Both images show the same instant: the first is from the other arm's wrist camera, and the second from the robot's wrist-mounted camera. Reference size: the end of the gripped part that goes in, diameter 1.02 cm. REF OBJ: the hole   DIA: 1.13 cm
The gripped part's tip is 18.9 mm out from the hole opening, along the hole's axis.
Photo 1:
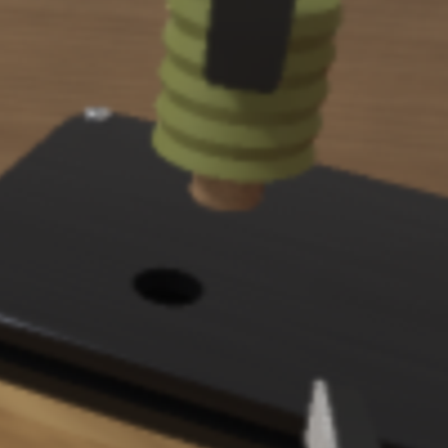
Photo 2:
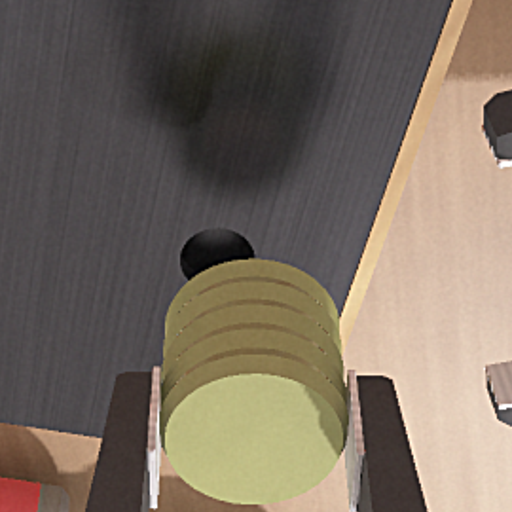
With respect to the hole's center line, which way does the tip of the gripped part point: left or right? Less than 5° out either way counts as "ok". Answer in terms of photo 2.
ok
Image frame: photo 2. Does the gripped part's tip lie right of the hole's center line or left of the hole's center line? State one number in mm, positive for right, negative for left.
4.6
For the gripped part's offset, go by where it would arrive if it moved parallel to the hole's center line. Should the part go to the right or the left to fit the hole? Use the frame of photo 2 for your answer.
It should go to the left.
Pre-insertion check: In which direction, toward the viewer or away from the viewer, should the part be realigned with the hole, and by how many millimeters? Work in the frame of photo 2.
Away from the viewer, 6.3 mm
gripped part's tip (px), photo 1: (226,195)
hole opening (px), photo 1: (168,286)
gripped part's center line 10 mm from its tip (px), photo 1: (236,128)
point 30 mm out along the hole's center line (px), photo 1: (195,102)
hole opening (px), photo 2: (217,260)
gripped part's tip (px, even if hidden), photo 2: (251,297)
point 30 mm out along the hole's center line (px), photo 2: (220,387)
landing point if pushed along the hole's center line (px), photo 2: (247,222)
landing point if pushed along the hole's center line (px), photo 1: (206,308)
